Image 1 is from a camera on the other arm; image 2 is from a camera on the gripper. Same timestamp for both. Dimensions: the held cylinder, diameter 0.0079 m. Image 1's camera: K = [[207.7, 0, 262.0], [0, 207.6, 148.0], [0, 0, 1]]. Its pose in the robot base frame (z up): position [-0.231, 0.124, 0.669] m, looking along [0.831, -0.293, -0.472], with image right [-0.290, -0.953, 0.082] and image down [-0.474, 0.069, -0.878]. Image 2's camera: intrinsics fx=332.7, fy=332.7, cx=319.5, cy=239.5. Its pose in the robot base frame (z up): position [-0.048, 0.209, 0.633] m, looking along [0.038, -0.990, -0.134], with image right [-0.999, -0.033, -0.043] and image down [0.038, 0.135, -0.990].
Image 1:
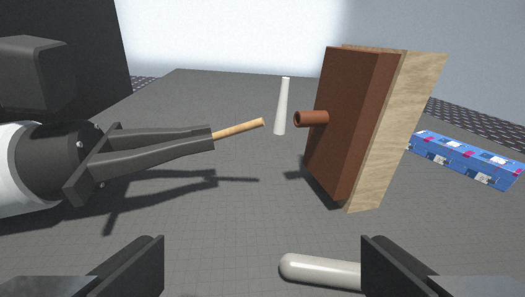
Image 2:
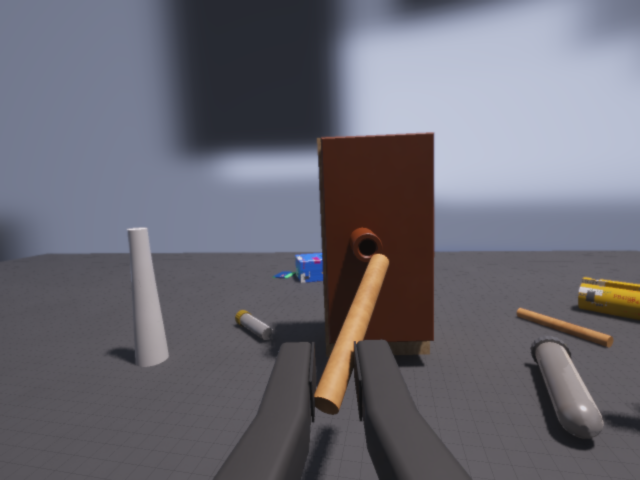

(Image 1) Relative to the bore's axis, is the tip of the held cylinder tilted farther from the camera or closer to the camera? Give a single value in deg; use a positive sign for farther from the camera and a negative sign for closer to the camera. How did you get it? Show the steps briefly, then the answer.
If it were straight, the held cylinder would be seen about 72° from end-on
It's seen about 102° from end-on
Its tail end leans 102 - 72 = 30° farther from the camera, so its tip points closer to the camera
Final answer: -30
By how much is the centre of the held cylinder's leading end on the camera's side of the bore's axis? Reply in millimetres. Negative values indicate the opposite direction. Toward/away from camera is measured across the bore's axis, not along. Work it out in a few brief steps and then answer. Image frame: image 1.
Tip at (263, 121), bore at (296, 119)
Gap along the axis ≈ 33.5 mm
Pushed straight in, it lands at (297, 120)
Its miss has a component of 0.6 px closer to the camera
Scale that way ≈ 0.49 px/mm
Offset = 0.6 / 0.49 = 1.2 mm
Final answer: 1.2
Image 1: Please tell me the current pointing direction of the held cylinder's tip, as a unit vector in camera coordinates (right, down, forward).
[0.93, -0.26, -0.25]
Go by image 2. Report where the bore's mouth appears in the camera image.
(367, 248)
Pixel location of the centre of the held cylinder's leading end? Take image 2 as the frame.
(379, 261)
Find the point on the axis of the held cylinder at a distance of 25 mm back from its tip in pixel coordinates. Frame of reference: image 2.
(364, 301)
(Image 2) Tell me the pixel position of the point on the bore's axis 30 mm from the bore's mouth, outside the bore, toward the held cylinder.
(375, 259)
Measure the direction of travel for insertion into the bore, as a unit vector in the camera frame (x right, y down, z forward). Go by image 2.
[0.03, -0.14, 0.99]
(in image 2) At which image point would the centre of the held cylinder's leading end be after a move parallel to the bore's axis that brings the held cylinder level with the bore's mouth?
(370, 248)
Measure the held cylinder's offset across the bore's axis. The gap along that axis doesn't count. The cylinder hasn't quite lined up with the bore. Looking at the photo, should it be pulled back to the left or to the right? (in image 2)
It should be pulled back to the left.
